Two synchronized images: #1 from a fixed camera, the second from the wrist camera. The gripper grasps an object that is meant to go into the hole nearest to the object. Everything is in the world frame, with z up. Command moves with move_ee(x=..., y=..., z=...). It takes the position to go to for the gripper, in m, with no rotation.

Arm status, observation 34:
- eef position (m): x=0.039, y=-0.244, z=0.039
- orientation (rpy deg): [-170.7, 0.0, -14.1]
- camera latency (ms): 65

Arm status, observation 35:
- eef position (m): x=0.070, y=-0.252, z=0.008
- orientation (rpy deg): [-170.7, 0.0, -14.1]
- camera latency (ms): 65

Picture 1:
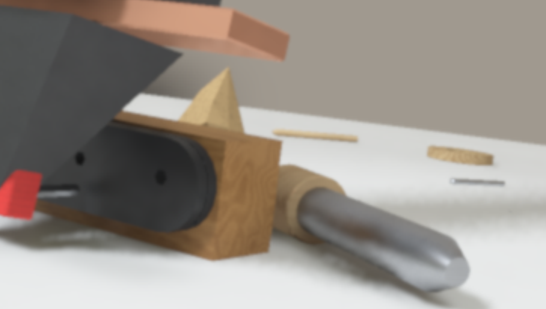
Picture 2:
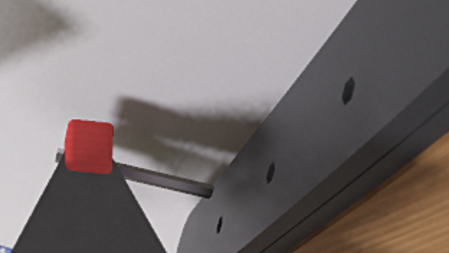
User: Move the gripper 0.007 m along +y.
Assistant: move_ee(x=0.070, y=-0.245, z=0.008)

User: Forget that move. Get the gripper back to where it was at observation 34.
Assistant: move_ee(x=0.039, y=-0.244, z=0.039)
